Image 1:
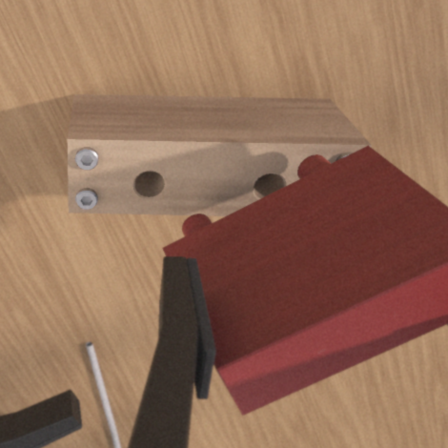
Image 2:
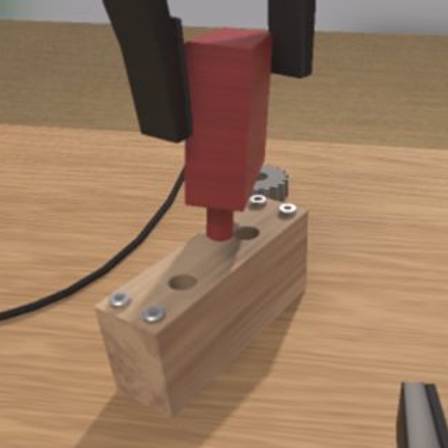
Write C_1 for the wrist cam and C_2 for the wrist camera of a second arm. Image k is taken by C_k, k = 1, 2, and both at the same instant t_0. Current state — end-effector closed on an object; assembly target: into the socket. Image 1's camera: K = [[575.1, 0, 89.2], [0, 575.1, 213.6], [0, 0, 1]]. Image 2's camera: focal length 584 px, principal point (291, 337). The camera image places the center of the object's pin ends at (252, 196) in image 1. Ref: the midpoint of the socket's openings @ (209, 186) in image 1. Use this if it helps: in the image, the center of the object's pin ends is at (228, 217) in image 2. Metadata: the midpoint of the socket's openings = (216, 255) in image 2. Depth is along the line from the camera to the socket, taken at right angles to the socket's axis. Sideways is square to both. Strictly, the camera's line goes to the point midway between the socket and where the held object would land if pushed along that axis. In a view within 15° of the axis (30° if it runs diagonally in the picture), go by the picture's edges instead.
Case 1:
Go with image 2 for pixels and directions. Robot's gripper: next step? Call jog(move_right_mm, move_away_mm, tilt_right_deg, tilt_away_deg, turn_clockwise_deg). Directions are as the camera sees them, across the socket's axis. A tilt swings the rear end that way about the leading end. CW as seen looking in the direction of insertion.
jog(-5.2, -9.2, -6, -8, 27)
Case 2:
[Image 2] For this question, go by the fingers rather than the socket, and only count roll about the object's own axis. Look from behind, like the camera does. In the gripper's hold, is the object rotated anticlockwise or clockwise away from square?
It's rotated anticlockwise by 27 degrees.
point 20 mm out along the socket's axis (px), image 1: (220, 223)
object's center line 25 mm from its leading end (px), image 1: (292, 249)
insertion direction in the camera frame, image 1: [0.03, -0.53, 0.85]
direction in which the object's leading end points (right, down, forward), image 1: [-0.15, -0.53, 0.84]
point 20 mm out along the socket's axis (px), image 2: (210, 200)
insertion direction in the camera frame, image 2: [0.00, 0.76, 0.65]
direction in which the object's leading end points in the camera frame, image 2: [-0.09, 0.85, 0.52]
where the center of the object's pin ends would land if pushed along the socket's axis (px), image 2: (230, 240)
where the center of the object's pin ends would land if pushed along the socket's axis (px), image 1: (246, 181)
